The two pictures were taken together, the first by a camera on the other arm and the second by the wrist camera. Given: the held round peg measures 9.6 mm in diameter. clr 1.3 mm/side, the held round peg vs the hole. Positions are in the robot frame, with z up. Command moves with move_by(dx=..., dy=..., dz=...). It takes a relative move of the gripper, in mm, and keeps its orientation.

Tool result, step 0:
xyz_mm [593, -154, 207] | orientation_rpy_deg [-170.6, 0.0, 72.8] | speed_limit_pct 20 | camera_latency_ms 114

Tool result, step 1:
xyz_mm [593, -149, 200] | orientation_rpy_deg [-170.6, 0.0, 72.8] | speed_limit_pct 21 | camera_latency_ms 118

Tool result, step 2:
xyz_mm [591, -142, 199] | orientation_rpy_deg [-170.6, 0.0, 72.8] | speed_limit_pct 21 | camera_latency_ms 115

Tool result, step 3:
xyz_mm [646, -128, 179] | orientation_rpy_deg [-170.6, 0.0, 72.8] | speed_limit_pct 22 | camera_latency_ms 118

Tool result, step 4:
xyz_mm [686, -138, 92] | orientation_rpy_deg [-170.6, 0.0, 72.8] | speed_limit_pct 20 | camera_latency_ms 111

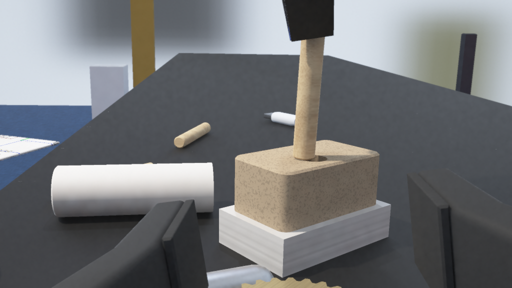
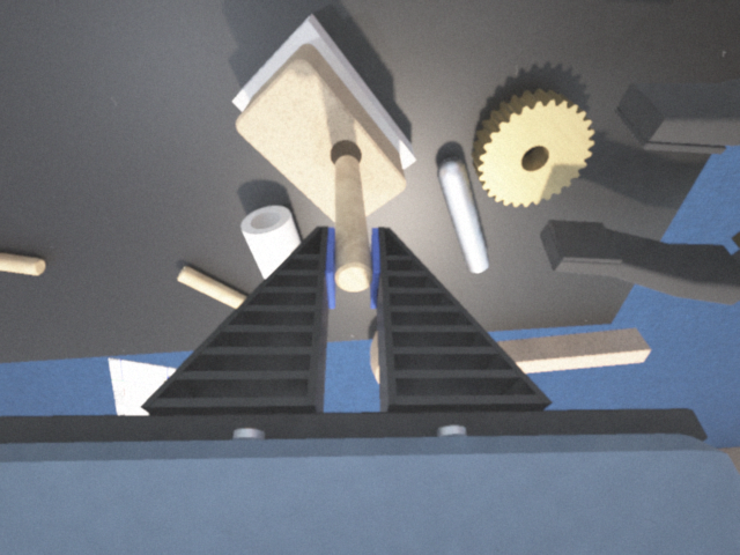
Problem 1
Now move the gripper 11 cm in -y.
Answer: move_by(dx=0, dy=-110, dz=0)

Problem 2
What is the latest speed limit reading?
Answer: 20%
